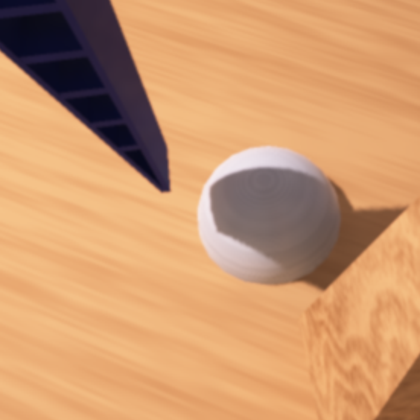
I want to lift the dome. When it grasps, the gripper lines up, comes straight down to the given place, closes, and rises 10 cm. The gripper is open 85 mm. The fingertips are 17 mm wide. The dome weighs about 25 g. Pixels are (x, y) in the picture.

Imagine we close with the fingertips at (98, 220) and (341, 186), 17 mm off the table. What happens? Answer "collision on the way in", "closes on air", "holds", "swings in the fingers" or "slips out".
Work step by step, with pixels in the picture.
Way in: clear.
The fingers overlap it by 10 mm from their tips.
They meet a corner or a slope.
That's too steep for friction to hold.
Answer: slips out
